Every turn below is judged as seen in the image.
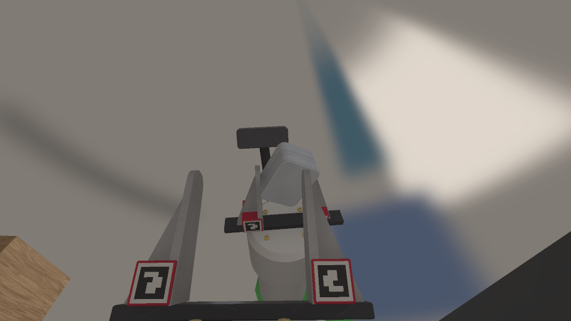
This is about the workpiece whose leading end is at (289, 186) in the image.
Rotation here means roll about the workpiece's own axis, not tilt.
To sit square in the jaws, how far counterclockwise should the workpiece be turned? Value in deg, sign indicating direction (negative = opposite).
+27
